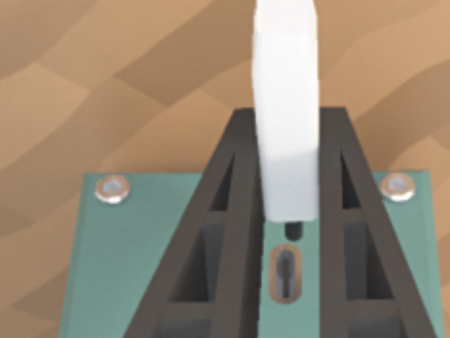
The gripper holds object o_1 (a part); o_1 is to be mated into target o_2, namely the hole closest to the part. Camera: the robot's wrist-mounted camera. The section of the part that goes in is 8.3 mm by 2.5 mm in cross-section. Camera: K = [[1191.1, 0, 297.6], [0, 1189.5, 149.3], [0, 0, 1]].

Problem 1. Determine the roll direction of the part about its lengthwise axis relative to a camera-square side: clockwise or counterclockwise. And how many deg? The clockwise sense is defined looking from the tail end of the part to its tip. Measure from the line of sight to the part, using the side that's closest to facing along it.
clockwise, 2.7°

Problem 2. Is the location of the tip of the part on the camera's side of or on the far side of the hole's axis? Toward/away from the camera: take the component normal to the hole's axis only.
far side

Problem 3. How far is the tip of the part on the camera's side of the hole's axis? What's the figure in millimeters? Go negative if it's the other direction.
-2

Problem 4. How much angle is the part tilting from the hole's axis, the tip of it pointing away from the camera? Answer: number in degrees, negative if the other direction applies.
-0.1

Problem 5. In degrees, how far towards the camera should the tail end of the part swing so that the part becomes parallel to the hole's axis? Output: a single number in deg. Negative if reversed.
+0.1

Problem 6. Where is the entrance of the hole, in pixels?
[285, 273]

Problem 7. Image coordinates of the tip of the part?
[294, 218]

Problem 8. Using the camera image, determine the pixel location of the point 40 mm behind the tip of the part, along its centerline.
[282, 5]

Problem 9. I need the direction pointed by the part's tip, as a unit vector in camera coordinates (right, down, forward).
[0.03, 0.66, 0.75]

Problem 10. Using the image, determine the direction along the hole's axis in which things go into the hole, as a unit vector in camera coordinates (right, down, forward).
[0.02, 0.65, 0.76]

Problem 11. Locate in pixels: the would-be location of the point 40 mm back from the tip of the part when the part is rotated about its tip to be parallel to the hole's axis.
[287, 6]

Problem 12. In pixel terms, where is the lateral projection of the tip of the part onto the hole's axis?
[283, 233]

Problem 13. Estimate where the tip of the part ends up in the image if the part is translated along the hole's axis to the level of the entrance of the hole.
[295, 259]

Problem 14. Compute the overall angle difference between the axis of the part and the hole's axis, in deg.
0.8°
